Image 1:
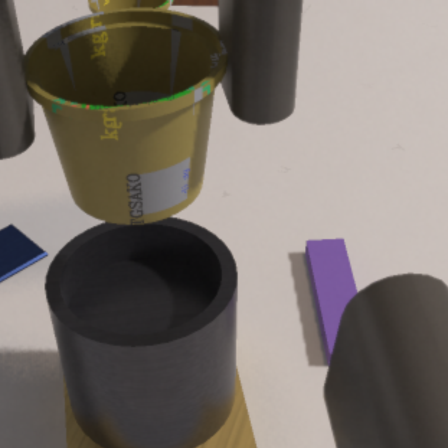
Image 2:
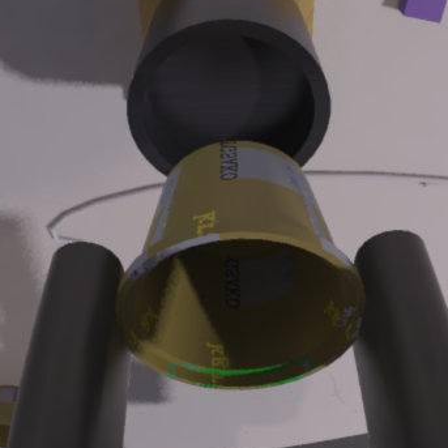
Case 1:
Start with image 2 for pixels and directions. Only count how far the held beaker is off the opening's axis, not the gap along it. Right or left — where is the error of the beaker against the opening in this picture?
Right
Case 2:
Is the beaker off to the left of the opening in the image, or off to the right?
It's off to the right.
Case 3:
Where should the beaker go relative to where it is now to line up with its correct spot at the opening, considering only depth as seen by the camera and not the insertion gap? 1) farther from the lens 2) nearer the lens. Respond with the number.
2
